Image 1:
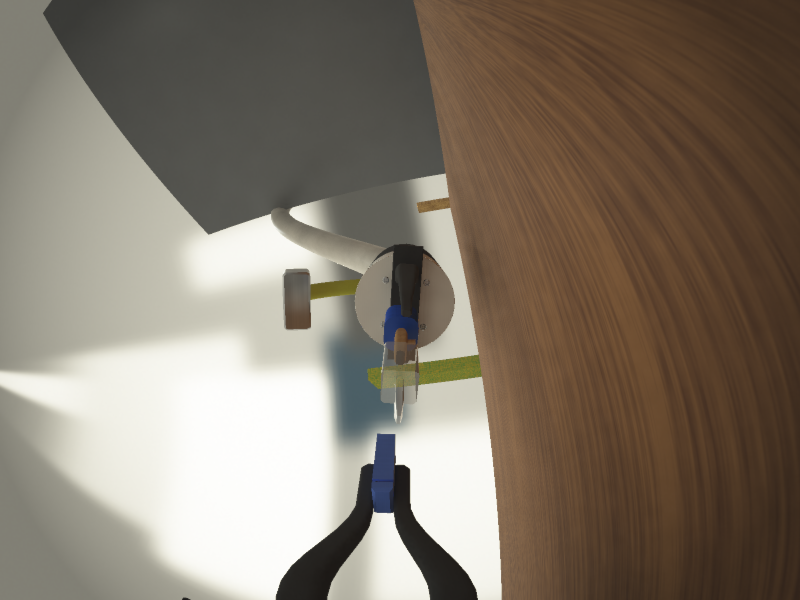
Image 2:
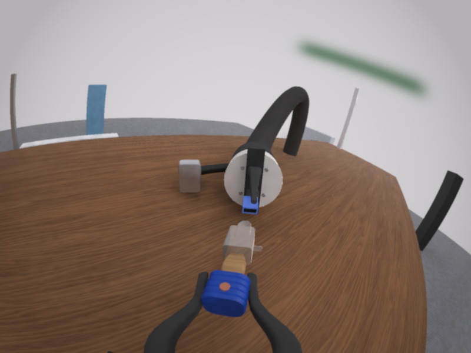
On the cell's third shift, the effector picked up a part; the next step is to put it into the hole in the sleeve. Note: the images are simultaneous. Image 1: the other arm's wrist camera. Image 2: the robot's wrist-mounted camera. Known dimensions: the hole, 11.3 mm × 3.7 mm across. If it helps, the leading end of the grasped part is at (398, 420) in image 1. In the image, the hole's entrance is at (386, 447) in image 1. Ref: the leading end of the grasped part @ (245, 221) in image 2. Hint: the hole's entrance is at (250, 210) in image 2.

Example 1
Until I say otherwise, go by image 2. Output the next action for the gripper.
Tilt the part's back end 5.1 degrees right, pivoting on its tip. Roll it 3.8 degrees clockwise, as seen from its back end. Move the part 0.32 cm right and 0.38 cm closer to the camera. Then slide it straight in.

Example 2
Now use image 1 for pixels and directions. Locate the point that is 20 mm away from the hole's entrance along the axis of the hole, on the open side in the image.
(389, 413)

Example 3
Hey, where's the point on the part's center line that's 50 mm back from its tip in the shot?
(400, 349)

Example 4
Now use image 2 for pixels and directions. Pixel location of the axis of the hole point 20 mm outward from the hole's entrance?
(249, 222)

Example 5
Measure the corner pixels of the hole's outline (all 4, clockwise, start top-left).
(243, 208), (256, 209), (256, 213), (243, 211)

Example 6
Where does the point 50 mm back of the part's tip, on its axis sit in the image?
(234, 263)

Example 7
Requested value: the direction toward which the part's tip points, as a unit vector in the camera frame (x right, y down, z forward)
[0.18, -0.31, 0.93]

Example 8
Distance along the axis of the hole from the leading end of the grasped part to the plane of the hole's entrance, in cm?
1.20 cm

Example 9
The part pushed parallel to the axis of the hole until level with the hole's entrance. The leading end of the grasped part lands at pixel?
(246, 214)

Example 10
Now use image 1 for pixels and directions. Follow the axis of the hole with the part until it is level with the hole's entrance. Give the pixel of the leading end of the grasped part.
(397, 441)
